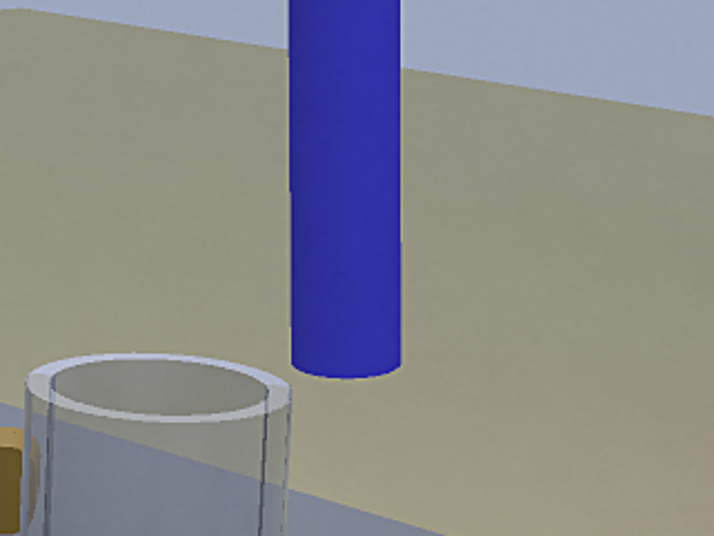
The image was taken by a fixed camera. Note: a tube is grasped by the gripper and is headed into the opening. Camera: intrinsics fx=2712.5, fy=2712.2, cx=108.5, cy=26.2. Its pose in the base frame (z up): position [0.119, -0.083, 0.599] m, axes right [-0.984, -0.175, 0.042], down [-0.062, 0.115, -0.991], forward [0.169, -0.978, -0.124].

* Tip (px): x=345, y=362
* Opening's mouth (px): x=159, y=386
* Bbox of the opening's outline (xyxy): [50, 358, 268, 415]
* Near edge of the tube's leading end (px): x=347, y=378
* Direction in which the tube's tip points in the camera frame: [0.02, 0.99, 0.17]
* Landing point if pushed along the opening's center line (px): x=342, y=421
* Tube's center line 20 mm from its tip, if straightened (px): x=359, y=105

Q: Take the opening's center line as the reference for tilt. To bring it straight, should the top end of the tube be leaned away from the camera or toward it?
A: Lean it 3 degrees away from the camera.

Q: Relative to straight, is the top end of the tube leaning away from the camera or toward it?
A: It leans 3 degrees toward the camera.

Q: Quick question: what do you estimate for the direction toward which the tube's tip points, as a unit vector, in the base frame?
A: [-0.05, -0.06, -1.00]

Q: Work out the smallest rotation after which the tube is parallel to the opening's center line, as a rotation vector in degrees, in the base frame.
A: [3, -3, 0]

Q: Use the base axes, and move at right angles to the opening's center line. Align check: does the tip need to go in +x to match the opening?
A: Yes

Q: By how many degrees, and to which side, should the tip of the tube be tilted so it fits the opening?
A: 3° to the left

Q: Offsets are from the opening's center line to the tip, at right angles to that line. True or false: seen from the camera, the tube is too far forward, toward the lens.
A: True

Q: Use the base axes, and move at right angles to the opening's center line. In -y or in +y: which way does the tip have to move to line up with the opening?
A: -y
